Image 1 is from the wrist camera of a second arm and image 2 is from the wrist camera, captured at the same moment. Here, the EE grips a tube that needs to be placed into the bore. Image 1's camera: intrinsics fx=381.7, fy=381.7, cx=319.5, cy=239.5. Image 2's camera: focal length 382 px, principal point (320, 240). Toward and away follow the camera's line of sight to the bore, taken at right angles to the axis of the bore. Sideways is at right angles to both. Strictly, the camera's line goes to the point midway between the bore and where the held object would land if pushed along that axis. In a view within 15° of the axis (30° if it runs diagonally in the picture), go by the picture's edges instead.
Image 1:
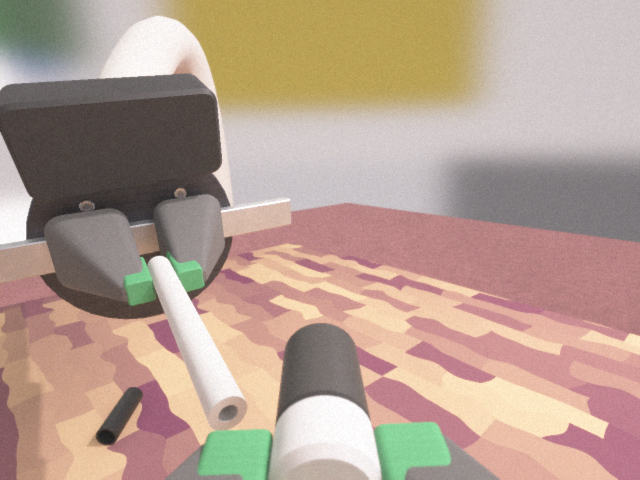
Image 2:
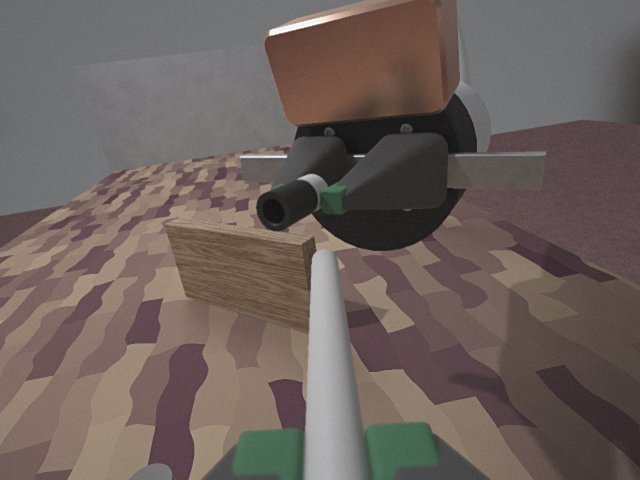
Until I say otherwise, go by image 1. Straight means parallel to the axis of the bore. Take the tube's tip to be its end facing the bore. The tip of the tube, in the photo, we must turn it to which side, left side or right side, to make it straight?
left
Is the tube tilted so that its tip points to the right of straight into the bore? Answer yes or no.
yes
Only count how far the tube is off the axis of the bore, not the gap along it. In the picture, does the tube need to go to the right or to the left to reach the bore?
It needs to go to the right.
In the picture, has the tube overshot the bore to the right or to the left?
It has overshot to the left.
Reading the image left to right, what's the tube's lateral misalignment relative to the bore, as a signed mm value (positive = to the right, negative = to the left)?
-13.6 mm
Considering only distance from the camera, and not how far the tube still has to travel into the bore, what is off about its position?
It is too far from the camera
